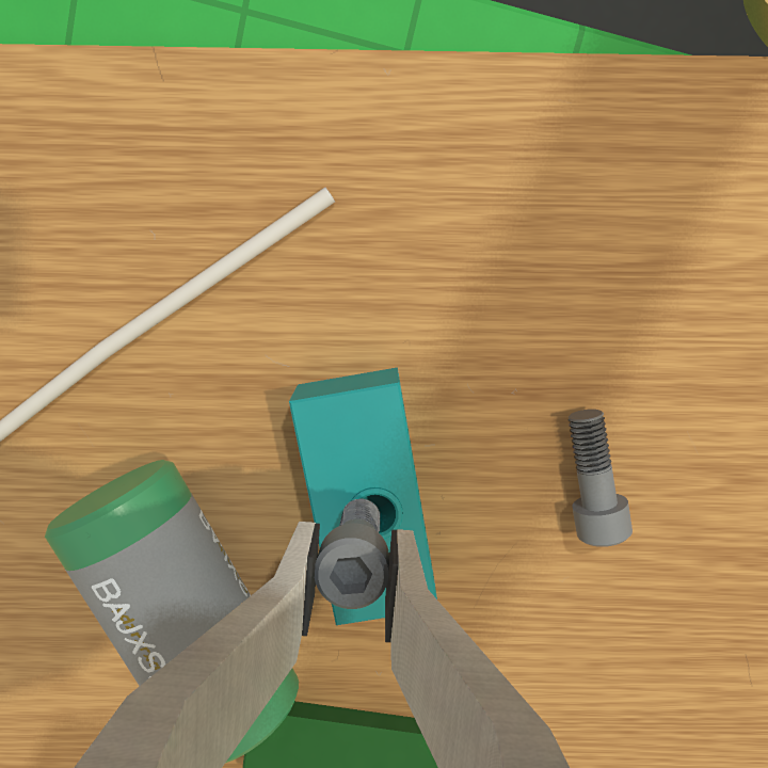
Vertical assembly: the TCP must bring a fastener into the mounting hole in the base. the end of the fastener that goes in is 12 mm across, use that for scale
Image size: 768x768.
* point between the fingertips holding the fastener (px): (352, 562)
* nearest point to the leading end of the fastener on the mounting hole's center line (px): (374, 523)
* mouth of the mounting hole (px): (375, 515)
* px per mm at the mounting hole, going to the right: 3.1
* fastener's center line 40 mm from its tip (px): (352, 568)
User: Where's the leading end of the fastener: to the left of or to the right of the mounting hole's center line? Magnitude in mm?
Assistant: left, 4.3 mm
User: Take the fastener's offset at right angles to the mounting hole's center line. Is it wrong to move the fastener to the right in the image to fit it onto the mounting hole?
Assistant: No
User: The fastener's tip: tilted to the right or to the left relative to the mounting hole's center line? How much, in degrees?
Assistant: right, 1.8°
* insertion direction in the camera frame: [0.00, -0.22, 0.98]
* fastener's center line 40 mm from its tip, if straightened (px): (356, 579)
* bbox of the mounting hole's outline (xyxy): [354, 495, 395, 534]
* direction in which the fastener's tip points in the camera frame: [0.02, -0.14, 0.99]
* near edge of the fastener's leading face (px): (362, 498)
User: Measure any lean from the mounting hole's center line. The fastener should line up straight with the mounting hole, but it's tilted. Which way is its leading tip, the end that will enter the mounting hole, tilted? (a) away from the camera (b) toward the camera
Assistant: a
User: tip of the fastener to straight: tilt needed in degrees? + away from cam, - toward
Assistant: -4.1°
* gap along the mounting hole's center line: 6.7 mm
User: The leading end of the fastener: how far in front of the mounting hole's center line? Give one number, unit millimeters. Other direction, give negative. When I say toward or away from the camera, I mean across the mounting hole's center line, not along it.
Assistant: 2.2
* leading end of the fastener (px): (361, 516)
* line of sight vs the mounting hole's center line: 22.9°
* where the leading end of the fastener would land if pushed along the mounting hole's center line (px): (361, 508)
